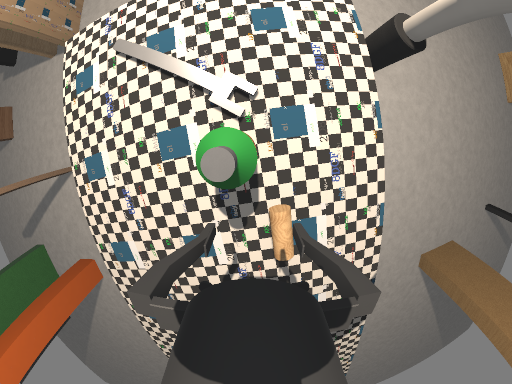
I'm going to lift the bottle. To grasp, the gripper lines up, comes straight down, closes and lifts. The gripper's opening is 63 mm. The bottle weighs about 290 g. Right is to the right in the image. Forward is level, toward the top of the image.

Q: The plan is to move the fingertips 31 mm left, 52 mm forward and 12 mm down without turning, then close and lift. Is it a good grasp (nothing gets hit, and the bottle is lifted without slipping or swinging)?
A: Yes.

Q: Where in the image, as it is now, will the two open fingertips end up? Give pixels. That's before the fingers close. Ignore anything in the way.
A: (179, 164) and (254, 163)
